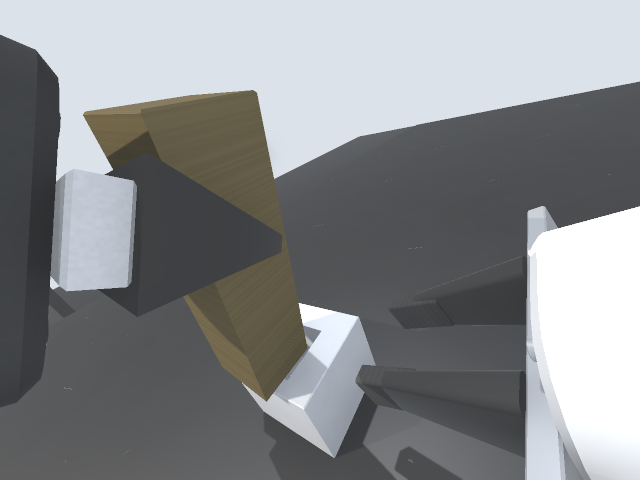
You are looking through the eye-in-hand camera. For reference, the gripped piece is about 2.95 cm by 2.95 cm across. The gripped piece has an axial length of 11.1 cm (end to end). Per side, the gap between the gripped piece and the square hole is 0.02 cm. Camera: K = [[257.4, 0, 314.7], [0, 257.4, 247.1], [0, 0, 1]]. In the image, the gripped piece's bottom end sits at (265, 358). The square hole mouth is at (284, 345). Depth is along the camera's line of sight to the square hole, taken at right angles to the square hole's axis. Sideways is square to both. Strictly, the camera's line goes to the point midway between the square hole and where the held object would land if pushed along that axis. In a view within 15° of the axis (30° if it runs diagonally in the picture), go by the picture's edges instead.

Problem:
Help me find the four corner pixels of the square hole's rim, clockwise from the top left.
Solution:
(282, 319), (321, 330), (287, 380), (247, 360)

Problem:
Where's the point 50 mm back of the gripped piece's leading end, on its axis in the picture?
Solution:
(238, 282)

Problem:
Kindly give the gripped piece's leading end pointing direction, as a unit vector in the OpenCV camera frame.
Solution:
[0.10, 0.82, 0.57]

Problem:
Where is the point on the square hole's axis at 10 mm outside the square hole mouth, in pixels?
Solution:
(277, 332)

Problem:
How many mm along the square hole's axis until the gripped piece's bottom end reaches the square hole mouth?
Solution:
5.4 mm

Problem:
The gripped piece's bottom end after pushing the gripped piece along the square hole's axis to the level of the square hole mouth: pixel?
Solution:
(270, 365)

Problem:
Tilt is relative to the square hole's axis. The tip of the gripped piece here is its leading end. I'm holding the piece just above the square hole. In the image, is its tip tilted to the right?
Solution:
No

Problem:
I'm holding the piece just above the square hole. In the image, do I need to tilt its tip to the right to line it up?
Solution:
Yes

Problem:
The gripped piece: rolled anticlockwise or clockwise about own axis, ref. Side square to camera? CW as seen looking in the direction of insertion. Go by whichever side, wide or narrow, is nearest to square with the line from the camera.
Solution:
Anticlockwise

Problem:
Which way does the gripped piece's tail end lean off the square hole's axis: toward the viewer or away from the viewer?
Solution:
Toward

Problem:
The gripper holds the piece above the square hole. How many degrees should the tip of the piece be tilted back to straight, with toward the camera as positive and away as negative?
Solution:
+12.3°

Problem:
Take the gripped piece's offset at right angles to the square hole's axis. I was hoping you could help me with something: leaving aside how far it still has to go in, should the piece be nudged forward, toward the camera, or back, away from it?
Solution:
back

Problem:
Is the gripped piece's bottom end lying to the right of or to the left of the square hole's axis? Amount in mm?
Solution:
Left, 10.8 mm

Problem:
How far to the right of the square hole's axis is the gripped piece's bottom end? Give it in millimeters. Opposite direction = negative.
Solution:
-10.8

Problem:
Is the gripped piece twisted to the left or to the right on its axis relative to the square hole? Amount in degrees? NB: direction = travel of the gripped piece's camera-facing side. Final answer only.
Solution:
Left, 1.6°

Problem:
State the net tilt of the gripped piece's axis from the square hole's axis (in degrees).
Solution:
14.5°
